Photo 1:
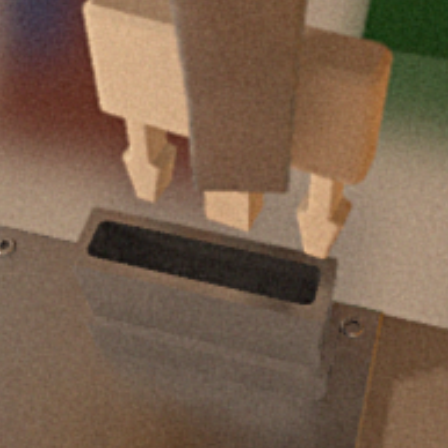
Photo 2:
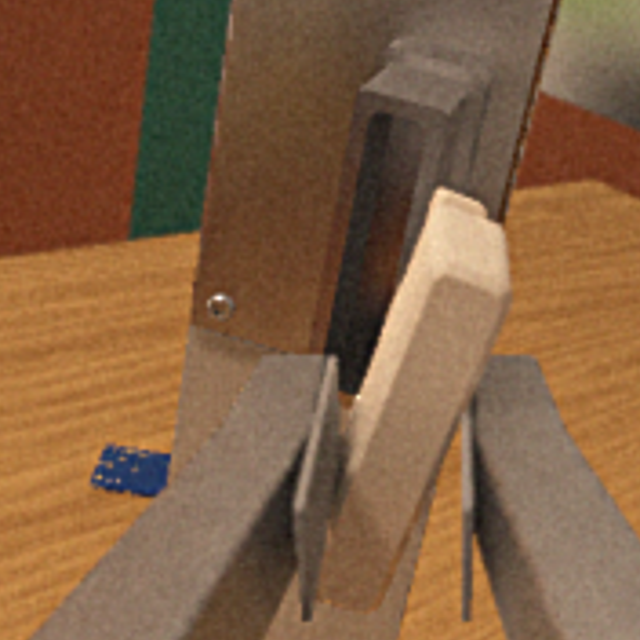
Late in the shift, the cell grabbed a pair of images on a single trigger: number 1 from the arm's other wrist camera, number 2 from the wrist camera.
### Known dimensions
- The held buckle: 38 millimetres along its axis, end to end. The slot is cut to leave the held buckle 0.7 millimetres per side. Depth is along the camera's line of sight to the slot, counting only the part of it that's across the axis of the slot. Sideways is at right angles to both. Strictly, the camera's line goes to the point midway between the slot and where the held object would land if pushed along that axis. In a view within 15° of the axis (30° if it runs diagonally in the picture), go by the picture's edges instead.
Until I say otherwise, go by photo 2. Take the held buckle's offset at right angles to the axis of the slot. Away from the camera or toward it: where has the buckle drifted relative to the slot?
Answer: Away from it
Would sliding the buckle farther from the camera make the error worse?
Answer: Yes
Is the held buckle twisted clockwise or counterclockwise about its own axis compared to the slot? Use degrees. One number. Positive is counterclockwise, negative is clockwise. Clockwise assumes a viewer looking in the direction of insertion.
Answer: -8
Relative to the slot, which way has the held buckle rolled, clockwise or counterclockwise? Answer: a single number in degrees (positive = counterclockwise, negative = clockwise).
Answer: -8
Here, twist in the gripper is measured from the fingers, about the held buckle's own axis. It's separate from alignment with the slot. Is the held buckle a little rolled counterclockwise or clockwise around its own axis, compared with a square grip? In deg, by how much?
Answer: 21 degrees clockwise
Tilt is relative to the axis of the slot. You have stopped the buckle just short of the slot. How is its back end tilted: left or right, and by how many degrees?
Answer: Right, 8°
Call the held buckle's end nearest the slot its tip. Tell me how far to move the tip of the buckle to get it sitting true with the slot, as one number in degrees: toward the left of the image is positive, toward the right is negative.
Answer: -8°
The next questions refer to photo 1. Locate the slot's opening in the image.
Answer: [202, 261]
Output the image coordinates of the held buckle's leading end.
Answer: [234, 214]
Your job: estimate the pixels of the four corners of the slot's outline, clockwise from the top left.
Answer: [100, 218], [323, 267], [313, 307], [84, 255]
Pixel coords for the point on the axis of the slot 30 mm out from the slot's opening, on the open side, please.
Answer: [184, 150]
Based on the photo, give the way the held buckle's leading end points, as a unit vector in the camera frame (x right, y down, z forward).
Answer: [-0.01, 0.69, 0.72]
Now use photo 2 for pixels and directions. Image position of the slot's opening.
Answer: [369, 262]
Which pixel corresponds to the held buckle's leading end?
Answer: [413, 314]
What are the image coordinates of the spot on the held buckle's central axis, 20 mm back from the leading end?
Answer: [407, 381]
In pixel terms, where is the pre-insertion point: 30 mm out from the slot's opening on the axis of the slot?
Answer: [310, 348]
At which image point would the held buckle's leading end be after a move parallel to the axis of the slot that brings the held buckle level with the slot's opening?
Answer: [419, 303]
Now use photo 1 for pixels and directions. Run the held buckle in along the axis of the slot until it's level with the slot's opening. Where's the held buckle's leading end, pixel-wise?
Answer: [235, 228]
